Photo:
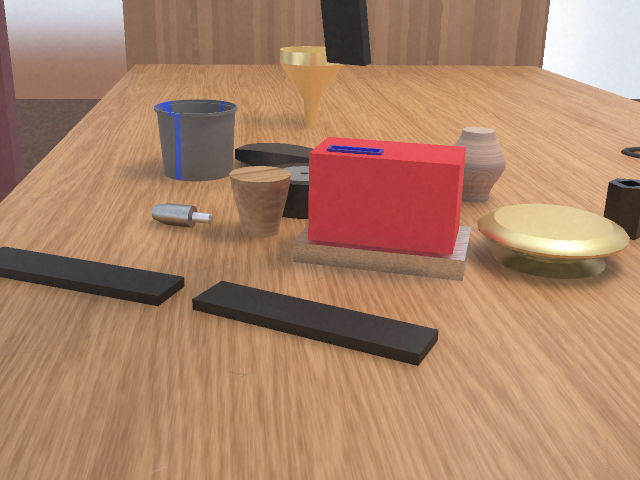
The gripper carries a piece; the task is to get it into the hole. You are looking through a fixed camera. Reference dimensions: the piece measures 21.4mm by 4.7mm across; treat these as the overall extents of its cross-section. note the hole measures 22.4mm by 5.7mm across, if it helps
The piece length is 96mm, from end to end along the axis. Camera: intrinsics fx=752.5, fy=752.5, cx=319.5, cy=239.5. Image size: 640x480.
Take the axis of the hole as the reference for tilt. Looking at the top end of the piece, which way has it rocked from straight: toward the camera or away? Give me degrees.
Toward the camera, 7.0°
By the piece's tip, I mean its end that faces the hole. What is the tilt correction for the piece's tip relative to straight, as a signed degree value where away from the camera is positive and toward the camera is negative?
-7.0°
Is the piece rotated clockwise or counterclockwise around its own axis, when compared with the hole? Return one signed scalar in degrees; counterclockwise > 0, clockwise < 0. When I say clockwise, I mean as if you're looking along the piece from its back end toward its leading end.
-27.1
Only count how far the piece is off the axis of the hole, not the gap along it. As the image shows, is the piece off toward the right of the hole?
No
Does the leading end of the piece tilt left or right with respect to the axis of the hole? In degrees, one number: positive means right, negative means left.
7.1
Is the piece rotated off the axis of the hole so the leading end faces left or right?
right
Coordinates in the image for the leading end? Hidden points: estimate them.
(348, 63)
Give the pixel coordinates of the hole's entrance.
(355, 148)
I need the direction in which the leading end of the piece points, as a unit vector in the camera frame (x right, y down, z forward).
[0.11, 0.89, 0.45]
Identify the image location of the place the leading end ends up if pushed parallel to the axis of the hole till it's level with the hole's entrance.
(346, 149)
